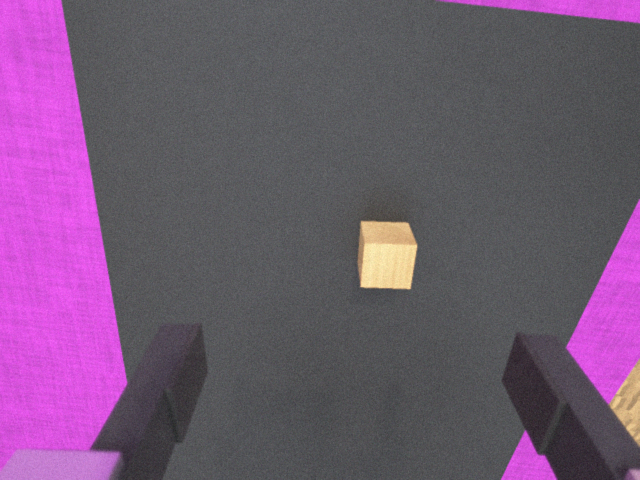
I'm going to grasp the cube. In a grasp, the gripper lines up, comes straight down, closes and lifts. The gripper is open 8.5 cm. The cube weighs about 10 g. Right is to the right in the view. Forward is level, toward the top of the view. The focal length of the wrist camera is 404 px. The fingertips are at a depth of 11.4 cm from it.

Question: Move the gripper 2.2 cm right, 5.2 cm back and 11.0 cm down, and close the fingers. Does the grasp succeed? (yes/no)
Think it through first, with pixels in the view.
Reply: Open fingertips: (305, 283) and (452, 288)
Their height above the table: 0.6 cm
Way in: clear.
Between the pads: nothing. They close 0.3 cm to the side of it.
Answer: no

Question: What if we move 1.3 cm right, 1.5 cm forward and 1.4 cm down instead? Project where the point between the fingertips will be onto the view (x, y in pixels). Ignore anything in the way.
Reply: (400, 278)

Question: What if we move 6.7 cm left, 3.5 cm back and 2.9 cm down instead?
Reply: (173, 366)
